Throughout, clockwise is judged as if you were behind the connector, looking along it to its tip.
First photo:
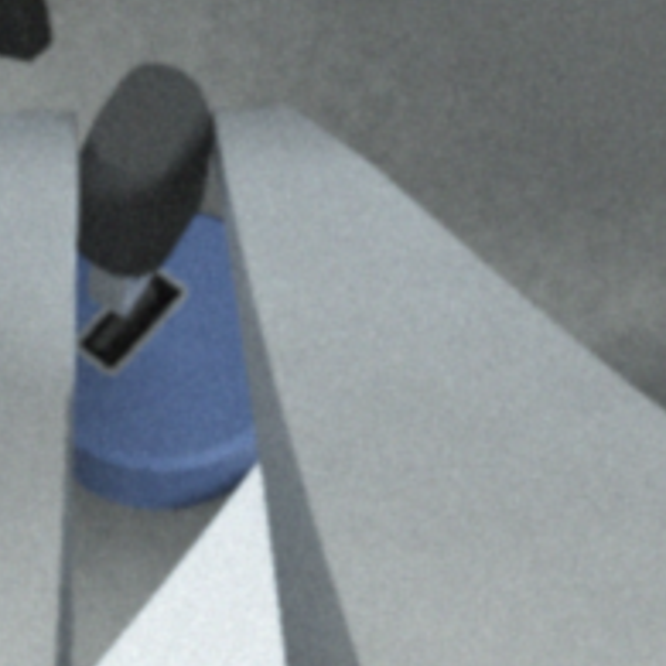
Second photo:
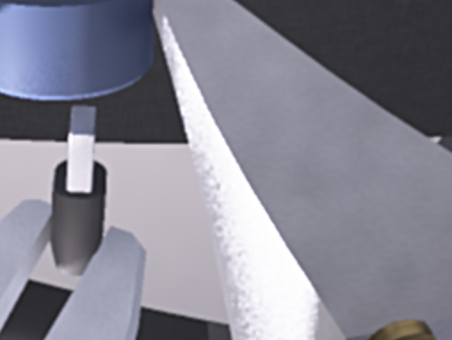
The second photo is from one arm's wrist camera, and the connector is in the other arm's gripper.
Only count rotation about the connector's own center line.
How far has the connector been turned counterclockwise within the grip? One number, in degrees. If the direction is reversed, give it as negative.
-31
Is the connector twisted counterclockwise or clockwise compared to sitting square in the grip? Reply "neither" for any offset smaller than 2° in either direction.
Clockwise
